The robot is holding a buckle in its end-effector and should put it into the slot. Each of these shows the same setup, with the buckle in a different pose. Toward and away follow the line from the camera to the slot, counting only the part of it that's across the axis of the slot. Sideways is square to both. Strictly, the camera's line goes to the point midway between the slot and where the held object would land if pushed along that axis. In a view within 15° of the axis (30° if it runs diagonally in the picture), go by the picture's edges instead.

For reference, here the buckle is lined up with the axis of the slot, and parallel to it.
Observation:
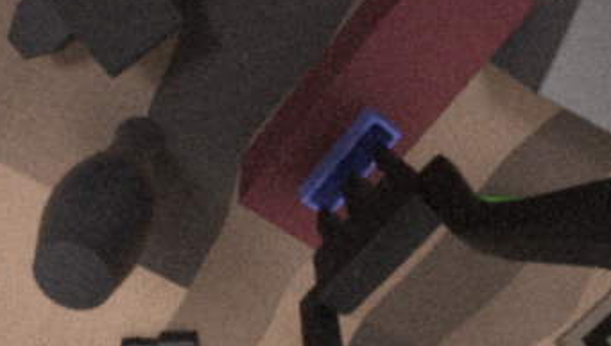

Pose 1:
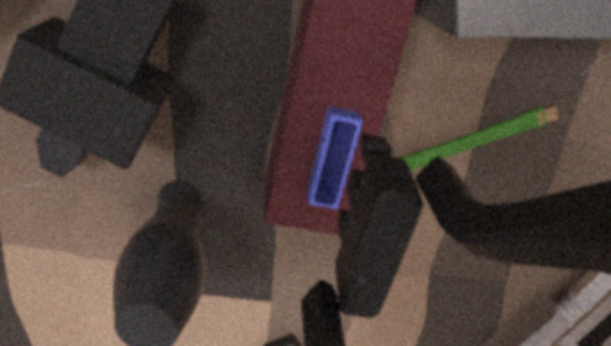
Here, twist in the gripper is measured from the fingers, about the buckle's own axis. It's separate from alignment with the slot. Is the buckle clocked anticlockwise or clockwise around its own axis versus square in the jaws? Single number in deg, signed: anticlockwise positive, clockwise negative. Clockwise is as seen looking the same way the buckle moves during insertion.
25

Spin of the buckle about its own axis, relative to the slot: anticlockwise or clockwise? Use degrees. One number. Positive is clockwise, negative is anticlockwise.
-1

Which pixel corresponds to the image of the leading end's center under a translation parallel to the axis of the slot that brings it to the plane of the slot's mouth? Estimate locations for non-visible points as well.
[344, 133]
